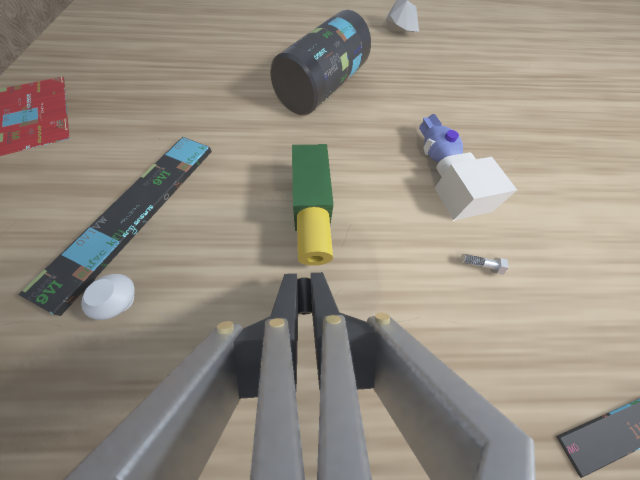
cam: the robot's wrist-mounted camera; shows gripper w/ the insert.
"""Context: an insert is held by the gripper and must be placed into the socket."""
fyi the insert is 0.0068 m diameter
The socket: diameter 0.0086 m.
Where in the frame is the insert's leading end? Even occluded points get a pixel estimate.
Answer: (303, 279)

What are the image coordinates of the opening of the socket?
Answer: (315, 259)

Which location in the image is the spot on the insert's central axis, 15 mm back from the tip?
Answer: (305, 308)

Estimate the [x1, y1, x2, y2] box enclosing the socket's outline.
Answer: [307, 255, 323, 262]

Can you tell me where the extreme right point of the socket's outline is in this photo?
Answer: (323, 258)

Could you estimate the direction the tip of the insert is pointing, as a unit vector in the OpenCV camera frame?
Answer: [-0.06, -0.88, 0.46]

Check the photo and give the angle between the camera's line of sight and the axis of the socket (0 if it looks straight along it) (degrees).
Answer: 67°

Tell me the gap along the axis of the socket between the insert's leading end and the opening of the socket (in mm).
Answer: 11.4 mm

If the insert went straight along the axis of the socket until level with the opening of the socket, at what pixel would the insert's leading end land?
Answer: (303, 259)

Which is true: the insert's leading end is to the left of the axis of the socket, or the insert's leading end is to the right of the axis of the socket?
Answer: Left
